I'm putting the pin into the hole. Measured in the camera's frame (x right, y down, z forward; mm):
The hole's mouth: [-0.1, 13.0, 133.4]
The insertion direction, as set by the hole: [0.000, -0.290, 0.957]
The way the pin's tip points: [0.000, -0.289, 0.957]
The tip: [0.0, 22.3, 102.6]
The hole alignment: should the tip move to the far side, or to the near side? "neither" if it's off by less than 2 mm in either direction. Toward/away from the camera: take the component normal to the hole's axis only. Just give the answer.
neither

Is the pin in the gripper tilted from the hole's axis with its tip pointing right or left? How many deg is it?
0.0°

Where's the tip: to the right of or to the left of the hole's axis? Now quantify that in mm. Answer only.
0 mm

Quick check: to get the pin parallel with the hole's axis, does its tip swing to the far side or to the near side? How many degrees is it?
0.0°
